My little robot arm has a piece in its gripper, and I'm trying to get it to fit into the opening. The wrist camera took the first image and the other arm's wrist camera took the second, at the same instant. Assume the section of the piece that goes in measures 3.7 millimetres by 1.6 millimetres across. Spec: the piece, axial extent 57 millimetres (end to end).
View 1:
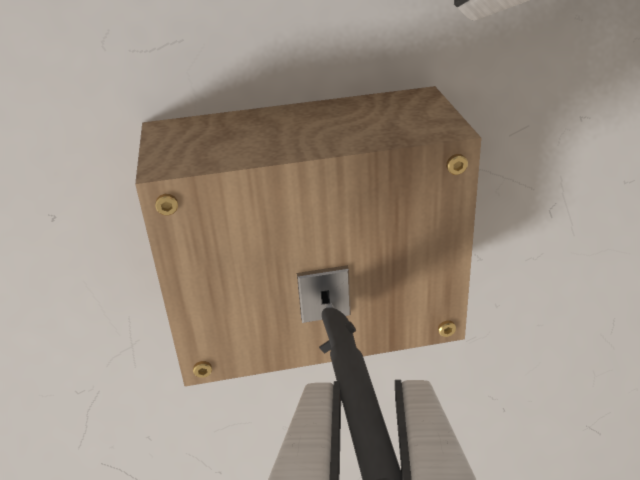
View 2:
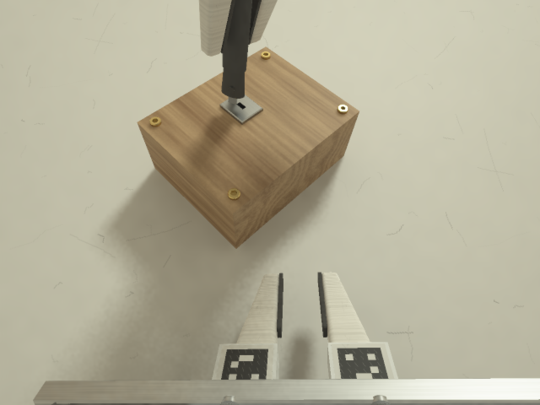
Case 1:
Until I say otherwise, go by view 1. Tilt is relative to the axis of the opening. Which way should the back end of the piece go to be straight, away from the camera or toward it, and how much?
Away from the camera, 6 degrees.

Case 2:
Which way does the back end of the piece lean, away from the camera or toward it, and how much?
Toward the camera, 6 degrees.

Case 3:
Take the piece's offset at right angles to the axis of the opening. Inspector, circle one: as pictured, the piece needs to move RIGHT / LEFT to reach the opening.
Left

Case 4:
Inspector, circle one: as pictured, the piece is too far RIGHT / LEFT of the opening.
Right

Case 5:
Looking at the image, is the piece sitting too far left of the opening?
No

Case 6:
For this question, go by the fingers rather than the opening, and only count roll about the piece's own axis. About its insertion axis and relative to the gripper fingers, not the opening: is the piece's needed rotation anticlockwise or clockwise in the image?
clockwise

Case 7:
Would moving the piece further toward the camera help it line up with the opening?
Yes

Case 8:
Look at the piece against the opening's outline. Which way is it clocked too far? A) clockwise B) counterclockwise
B
